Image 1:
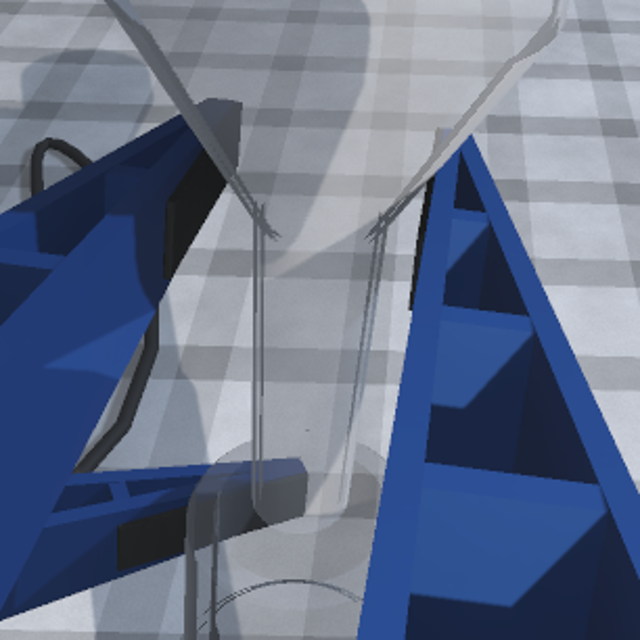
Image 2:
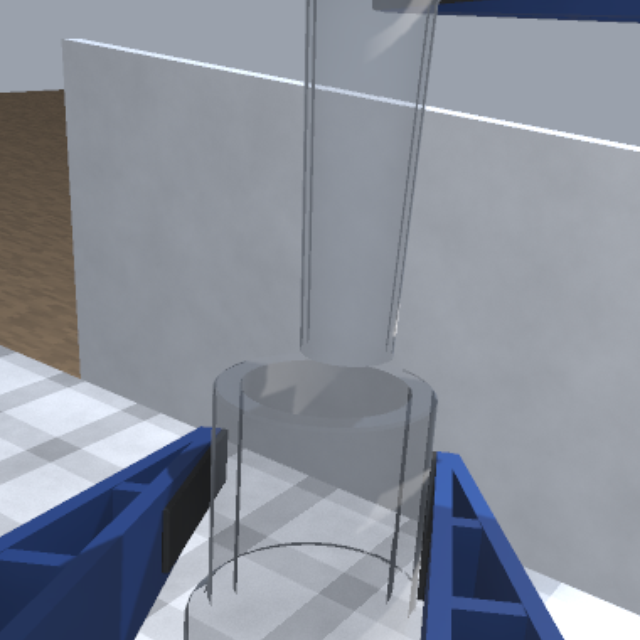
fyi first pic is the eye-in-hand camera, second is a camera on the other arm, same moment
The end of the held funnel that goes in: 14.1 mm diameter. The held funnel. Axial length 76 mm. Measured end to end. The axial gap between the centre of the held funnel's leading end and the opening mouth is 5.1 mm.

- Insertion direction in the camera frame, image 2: [-0.10, 0.94, 0.33]
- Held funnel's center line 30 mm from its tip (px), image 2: [365, 91]
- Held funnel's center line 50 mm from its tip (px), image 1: [328, 126]
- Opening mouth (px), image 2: [327, 386]

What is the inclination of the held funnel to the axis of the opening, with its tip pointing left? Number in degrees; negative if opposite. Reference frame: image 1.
0.0
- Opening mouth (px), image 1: [302, 510]
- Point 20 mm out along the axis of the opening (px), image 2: [338, 225]
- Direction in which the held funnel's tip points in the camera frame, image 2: [-0.10, 0.94, 0.33]

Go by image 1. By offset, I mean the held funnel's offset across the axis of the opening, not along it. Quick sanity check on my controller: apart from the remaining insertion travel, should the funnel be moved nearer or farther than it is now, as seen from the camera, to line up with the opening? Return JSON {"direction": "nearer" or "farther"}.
{"direction": "farther"}
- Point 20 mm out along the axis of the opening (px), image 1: [311, 382]
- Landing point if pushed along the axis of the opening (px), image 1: [298, 527]

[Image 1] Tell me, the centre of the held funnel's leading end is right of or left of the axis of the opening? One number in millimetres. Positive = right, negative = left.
-0.3

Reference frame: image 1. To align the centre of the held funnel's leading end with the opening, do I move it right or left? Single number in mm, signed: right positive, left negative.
0.3
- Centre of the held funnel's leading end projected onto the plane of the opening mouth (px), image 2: [343, 392]
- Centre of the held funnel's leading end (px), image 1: [300, 495]
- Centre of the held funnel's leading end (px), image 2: [346, 352]
